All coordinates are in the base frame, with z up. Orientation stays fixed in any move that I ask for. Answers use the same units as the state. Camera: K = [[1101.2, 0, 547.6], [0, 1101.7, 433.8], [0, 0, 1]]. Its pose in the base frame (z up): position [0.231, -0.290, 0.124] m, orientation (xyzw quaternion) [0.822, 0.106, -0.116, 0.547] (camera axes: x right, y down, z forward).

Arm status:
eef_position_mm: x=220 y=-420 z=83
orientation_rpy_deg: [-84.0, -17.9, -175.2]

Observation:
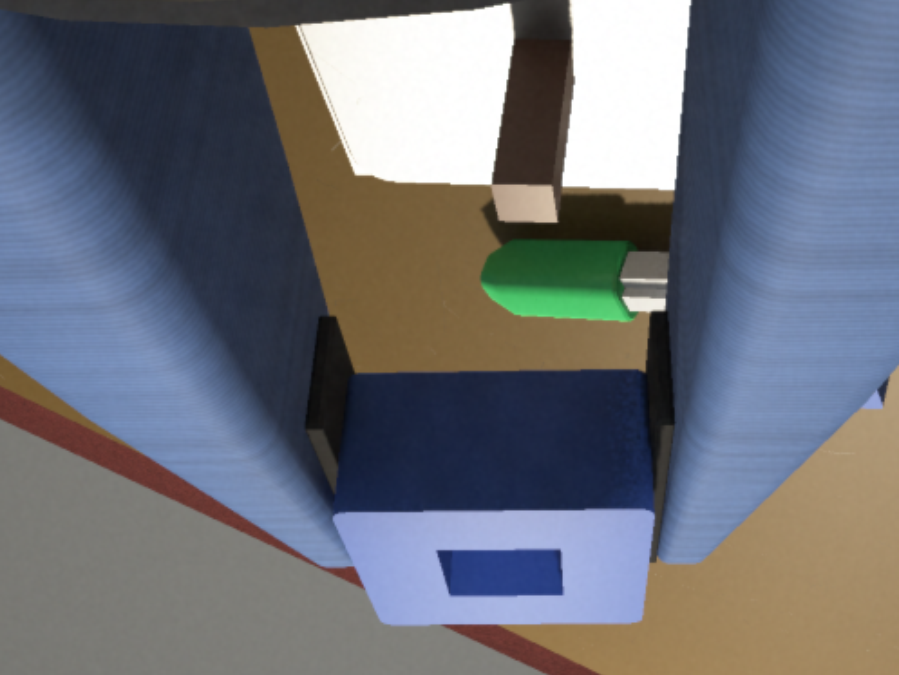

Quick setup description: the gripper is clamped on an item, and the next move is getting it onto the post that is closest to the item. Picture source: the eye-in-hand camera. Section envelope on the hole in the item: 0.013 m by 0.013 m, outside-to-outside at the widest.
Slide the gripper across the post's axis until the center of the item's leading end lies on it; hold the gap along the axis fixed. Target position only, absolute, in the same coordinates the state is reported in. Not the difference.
x=218 y=-424 z=84
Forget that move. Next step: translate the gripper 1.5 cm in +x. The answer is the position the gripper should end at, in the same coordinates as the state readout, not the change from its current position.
x=235 y=-420 z=83
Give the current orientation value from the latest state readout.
[-84.0, -17.9, -175.2]
